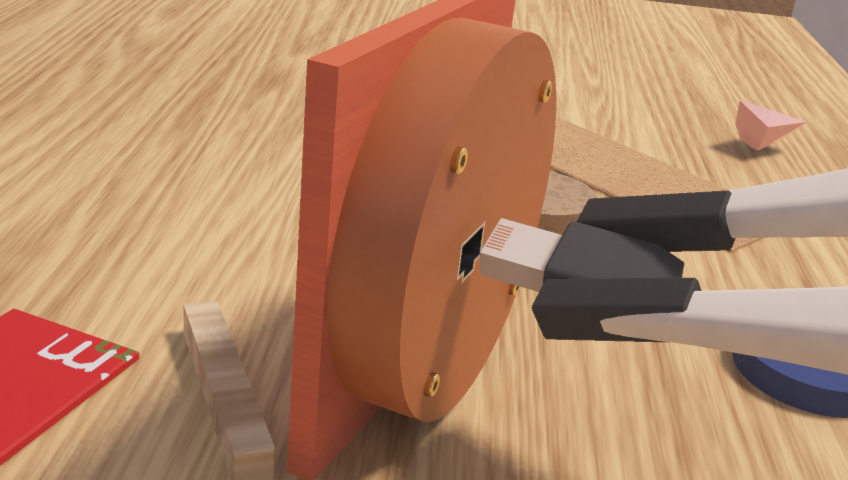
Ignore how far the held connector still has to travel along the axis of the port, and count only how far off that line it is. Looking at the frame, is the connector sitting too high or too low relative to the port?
Too high

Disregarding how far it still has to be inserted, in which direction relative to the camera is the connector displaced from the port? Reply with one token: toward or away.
toward
